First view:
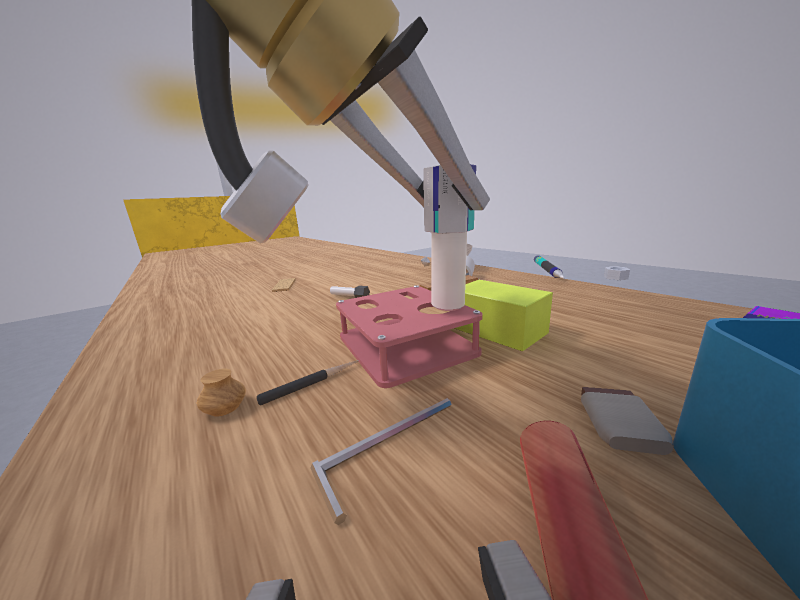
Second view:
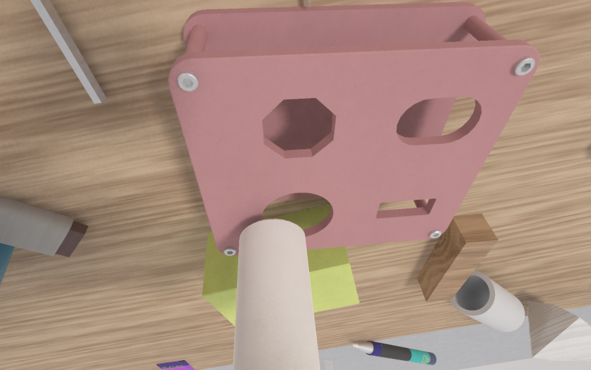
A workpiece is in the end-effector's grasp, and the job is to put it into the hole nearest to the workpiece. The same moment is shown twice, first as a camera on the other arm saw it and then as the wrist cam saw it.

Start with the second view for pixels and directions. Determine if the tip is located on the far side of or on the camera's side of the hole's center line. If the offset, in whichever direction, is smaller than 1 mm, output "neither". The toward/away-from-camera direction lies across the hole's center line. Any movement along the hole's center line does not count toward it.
far side
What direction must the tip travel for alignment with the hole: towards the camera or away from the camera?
towards
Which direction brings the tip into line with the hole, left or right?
right
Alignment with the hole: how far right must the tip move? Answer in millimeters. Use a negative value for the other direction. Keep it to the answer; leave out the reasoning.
11
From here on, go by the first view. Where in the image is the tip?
(448,305)
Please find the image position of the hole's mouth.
(434,307)
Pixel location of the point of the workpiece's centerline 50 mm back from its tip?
(448,243)
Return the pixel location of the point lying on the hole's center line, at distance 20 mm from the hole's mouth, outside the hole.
(434,284)
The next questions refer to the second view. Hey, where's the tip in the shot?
(272,235)
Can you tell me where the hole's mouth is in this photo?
(297,217)
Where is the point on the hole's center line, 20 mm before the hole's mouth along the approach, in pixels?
(303,261)
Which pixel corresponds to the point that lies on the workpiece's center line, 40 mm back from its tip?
(275,339)
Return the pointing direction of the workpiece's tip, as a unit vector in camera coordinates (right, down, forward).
[-0.07, -0.72, 0.69]
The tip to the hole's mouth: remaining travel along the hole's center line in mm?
4 mm
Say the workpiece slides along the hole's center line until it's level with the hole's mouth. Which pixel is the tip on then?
(271,228)
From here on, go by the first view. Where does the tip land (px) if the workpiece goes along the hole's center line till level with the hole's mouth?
(448,309)
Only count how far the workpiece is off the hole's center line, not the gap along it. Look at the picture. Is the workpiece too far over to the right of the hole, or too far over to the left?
right
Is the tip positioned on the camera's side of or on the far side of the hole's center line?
camera's side
